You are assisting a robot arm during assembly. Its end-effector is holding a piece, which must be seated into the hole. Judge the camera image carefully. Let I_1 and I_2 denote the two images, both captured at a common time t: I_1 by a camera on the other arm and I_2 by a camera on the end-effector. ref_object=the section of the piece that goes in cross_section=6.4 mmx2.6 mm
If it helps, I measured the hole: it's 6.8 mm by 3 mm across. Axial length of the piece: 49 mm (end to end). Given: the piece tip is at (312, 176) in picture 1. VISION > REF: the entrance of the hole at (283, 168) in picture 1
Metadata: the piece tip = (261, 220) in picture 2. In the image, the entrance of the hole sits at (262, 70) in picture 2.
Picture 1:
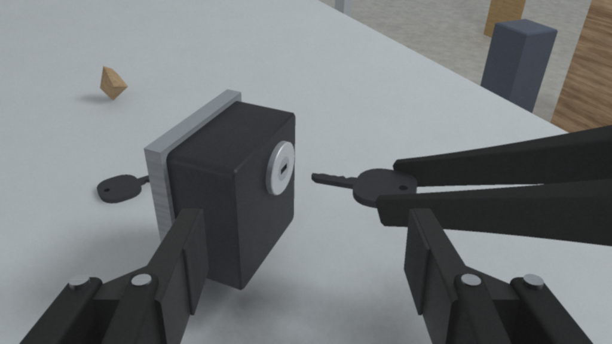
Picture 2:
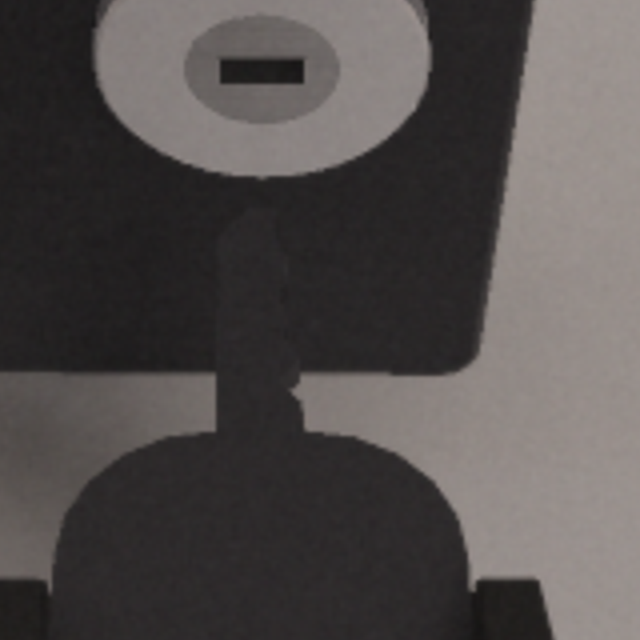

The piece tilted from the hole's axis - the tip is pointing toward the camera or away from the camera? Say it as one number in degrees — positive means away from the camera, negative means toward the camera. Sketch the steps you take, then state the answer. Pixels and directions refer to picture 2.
Tip at (261, 220)
30 mm back along its center line: (261, 542)
If it were straight, that would be at (258, 564)
The difference has a component of 20.0 px toward the camera
At about 7.19 px/mm, that's 20.0 / 7.19 = 2.8 mm
Its tail end leans asin(2.8 / 30) = 5° that way, so its tip points away from the camera
Answer: 5
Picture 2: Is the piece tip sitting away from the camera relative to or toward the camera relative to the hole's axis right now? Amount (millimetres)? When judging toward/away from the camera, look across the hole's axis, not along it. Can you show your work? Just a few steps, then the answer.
Picture 2: tip at (261, 220), hole at (262, 70)
Picture 1: tip at (312, 176), hole at (283, 168)
Let g be the gap along the axis, d the offset away from picture 2's camera, and s the offset to the right in picture 2
s ≈ 0.0 mm
In picture 2 it looks 11.1 mm out along the axis: 0.74 g + 0.68 d = 11.1
In picture 1 it looks 0.1 mm across the axis (down is positive): 0.82 d - 0.58 s = 0.1
Solving: g = 14.9 mm, d = 0.1 mm
Answer: Away, 0.1 mm
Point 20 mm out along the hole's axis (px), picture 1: (321, 178)
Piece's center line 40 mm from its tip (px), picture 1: (394, 189)
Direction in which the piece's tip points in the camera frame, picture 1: [-0.92, -0.15, 0.35]
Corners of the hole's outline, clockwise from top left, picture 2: (218, 57), (305, 58), (304, 84), (219, 83)
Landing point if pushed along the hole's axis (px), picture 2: (262, 71)
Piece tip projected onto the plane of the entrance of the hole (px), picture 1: (283, 169)
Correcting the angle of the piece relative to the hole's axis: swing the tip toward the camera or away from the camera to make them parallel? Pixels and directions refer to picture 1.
Toward
